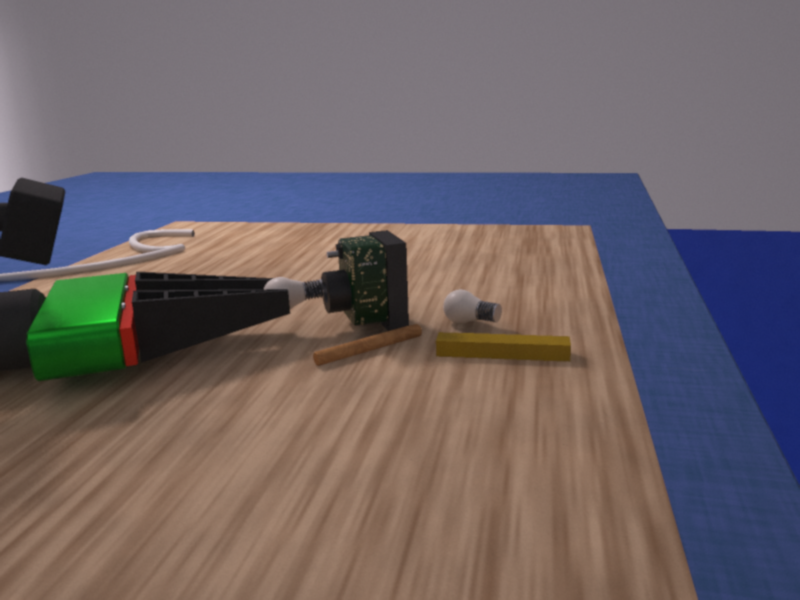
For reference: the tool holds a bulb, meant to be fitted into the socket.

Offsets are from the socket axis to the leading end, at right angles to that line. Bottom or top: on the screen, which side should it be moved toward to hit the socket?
bottom
